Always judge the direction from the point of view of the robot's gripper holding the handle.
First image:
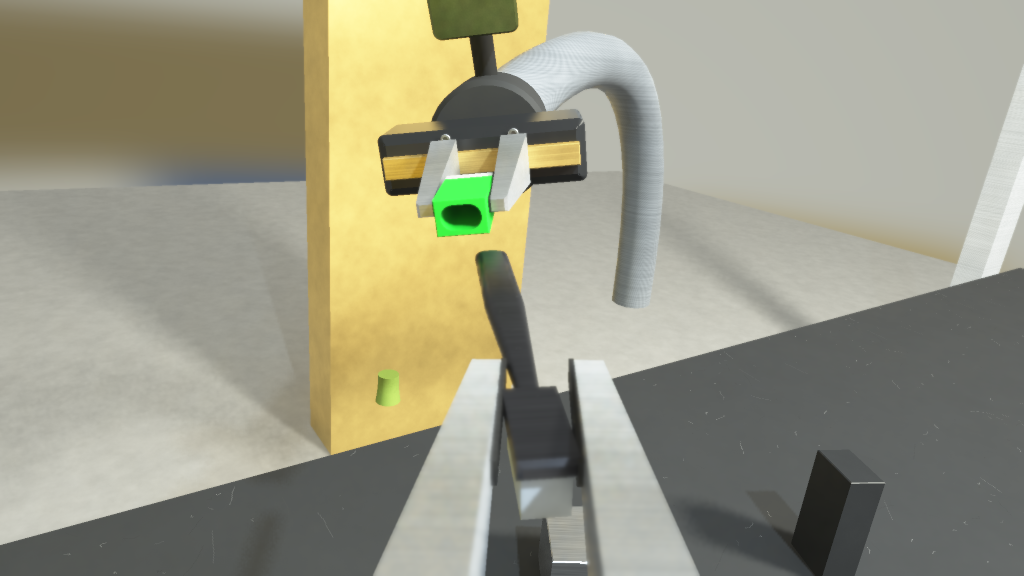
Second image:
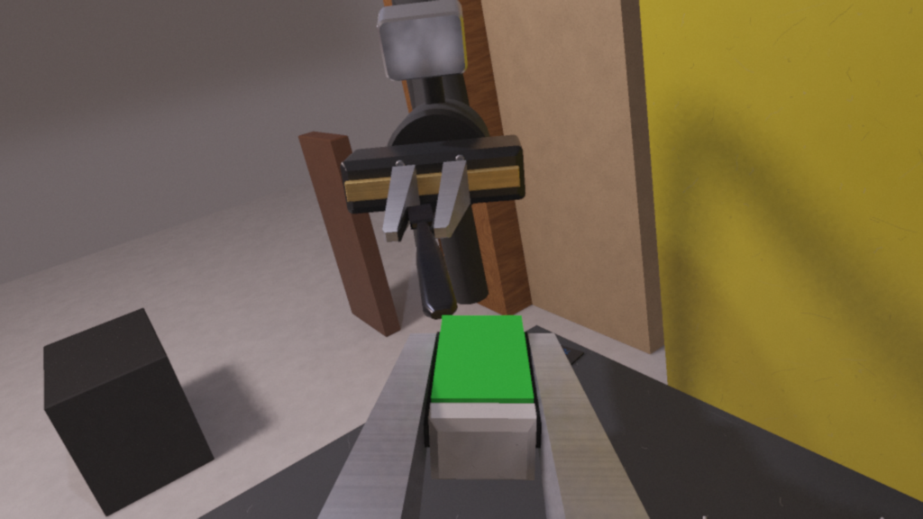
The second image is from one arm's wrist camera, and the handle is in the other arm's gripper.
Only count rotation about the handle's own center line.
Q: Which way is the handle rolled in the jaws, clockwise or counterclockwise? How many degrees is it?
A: clockwise, 1°

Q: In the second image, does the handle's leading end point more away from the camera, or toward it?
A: toward
